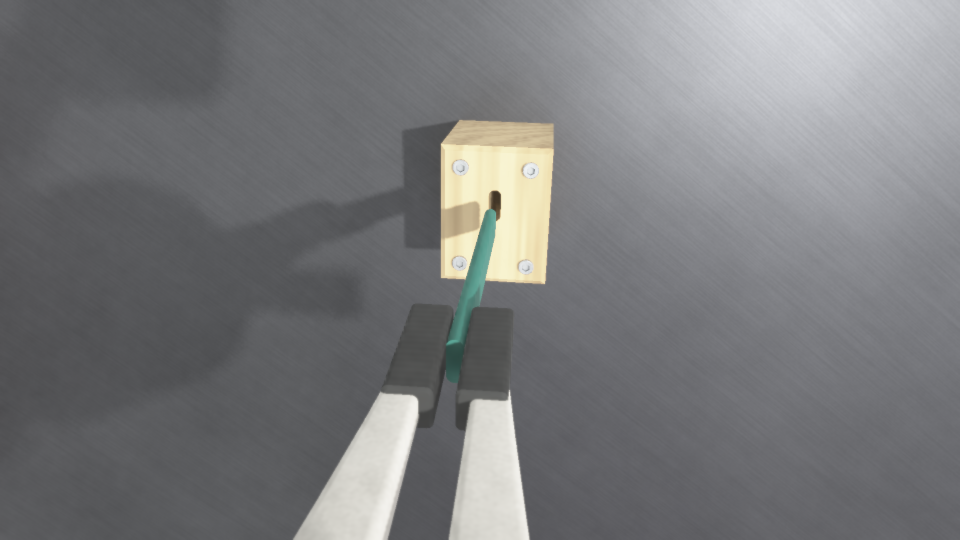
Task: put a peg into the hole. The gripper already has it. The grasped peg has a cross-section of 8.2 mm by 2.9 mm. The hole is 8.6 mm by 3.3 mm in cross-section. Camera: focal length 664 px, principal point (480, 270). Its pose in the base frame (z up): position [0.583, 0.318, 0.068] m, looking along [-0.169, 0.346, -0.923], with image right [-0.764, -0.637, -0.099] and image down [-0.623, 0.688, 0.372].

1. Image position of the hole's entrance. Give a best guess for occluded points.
(494, 206)
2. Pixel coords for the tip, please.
(490, 224)
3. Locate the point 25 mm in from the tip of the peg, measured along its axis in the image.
(479, 263)
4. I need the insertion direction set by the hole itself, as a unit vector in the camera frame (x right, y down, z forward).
[0.10, -0.37, 0.92]
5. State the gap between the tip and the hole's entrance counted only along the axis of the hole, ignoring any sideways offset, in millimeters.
11.0
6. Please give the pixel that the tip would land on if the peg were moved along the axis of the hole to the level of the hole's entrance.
(493, 211)
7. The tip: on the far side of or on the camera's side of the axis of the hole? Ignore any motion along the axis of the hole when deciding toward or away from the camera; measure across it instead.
far side
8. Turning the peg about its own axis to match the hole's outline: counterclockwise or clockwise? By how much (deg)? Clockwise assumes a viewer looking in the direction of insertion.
0 deg
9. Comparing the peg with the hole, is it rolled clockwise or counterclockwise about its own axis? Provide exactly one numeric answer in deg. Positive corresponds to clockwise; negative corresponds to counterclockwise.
0
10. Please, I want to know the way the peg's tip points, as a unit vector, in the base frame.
[0.02, -0.03, -1.00]
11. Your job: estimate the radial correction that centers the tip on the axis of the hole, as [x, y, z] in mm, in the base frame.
[0.8, -1.4, 0.0]
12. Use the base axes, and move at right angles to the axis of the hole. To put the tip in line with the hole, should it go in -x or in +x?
+x
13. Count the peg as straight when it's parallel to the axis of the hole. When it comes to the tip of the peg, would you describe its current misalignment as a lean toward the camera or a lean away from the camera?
Toward
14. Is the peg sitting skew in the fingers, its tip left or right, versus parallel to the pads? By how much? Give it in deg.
1 deg right
